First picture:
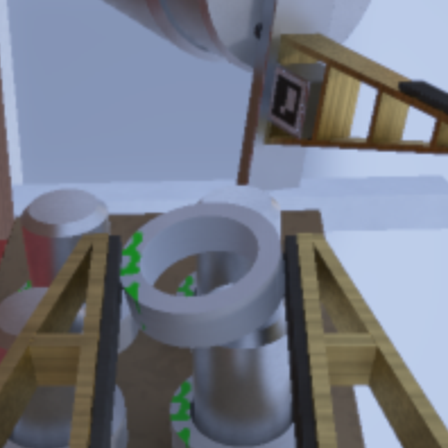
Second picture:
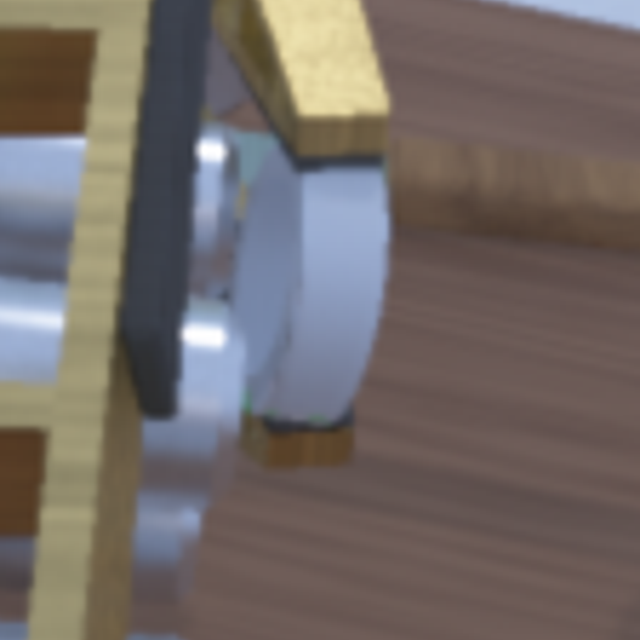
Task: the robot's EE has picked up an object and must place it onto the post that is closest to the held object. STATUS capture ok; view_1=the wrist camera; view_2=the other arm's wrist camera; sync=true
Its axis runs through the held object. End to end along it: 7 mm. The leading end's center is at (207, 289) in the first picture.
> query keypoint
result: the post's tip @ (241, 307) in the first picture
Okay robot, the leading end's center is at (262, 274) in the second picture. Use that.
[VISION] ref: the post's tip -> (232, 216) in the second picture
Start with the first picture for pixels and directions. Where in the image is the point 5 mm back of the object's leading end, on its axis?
(201, 265)
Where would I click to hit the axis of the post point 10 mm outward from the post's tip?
(241, 251)
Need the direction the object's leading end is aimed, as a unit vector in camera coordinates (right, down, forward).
[0.17, 0.74, 0.66]
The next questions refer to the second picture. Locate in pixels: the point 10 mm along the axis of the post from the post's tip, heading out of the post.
(350, 228)
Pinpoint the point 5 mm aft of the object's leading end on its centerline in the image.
(318, 283)
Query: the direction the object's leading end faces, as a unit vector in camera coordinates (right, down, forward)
[-0.93, -0.20, -0.31]
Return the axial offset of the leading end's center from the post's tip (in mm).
3.2
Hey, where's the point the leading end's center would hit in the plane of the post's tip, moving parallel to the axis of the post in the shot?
(226, 271)
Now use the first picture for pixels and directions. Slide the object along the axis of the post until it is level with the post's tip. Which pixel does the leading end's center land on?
(207, 306)
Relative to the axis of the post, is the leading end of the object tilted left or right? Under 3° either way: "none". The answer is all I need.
Right
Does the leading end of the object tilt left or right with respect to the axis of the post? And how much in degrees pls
8° right
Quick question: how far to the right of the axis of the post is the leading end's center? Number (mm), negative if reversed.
-5.1
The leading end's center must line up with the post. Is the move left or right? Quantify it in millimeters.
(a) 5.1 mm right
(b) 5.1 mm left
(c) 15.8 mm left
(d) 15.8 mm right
a
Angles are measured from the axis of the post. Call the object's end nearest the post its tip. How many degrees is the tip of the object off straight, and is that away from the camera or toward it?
8°, away from the camera
